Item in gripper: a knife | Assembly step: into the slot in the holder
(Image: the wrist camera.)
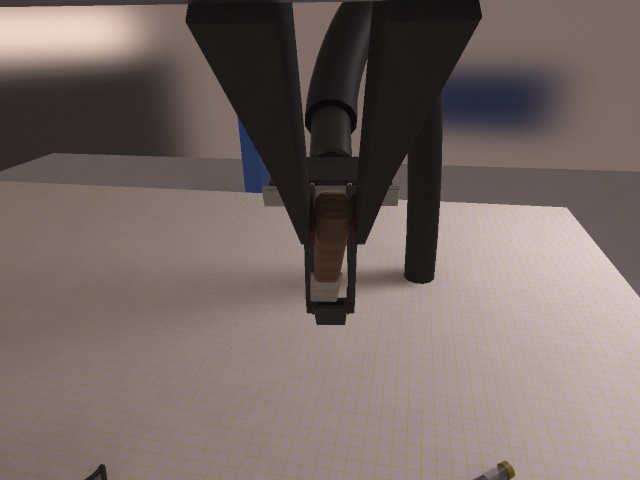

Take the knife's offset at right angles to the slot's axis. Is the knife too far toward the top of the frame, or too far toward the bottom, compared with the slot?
Too far toward the bottom
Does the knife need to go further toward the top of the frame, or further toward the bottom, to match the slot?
Further toward the top
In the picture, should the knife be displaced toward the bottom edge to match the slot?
No
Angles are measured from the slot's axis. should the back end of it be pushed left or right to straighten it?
left
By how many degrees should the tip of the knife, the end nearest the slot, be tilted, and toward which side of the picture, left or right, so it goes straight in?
3° to the right
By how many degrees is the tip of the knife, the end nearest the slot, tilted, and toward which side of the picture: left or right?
3° to the left
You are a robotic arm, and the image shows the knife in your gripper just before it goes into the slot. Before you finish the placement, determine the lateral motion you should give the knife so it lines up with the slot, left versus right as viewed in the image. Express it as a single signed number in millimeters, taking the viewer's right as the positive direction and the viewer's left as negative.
+4.8 mm
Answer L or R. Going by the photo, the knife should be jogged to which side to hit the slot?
R
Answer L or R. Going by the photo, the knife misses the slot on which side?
L
